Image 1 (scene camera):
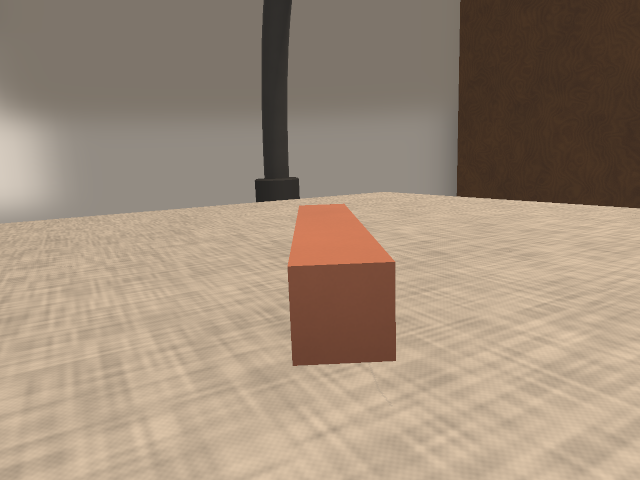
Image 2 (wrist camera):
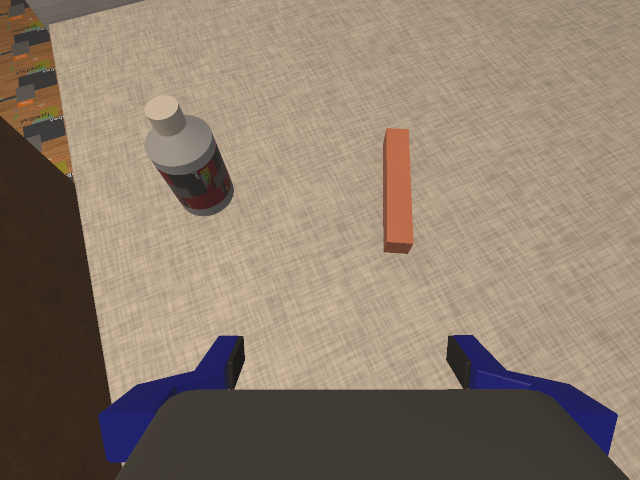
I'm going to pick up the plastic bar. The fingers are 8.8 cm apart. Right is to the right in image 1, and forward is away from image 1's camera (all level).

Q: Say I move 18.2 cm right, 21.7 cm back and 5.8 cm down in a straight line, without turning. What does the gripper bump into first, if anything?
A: Nothing
